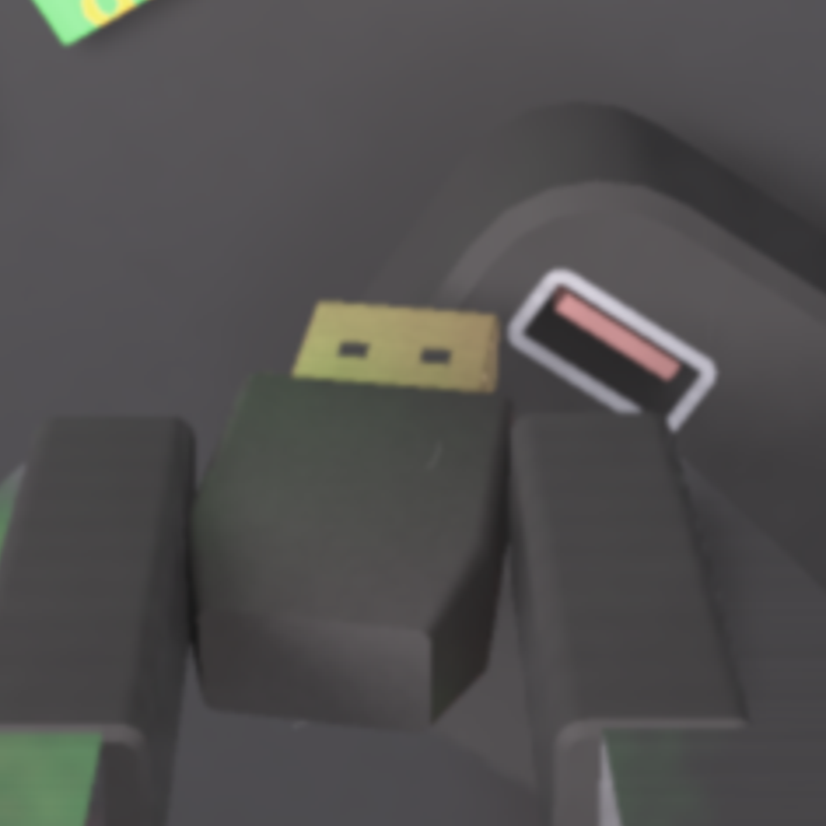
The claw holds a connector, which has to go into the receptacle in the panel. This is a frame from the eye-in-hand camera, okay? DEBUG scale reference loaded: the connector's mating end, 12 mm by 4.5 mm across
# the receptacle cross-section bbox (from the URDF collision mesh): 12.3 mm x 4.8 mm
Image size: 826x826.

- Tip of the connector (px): [408, 336]
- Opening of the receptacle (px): [611, 352]
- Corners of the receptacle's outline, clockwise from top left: [559, 280], [704, 372], [663, 424], [519, 333]
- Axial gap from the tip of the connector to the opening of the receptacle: 5.6 mm
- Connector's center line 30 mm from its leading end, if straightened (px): [418, 612]
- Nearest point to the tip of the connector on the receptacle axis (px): [621, 393]

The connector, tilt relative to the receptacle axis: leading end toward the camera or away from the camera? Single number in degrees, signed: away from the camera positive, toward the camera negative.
-2

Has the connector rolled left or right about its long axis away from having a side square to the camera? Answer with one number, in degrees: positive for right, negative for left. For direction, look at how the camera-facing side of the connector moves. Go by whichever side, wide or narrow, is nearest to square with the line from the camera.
-14

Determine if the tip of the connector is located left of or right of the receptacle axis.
Left

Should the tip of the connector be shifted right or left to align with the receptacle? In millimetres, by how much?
Right, 13.5 mm

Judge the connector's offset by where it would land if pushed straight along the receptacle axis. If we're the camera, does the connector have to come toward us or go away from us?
away from us

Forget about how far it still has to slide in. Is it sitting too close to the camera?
Yes

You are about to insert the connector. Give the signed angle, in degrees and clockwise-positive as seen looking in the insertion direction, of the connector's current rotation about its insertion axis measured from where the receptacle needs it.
-35°

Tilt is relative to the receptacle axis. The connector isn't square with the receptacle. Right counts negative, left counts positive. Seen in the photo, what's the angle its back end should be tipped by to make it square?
-10°

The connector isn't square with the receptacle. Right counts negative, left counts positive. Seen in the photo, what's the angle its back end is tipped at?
10°
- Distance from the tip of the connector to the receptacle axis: 14.8 mm
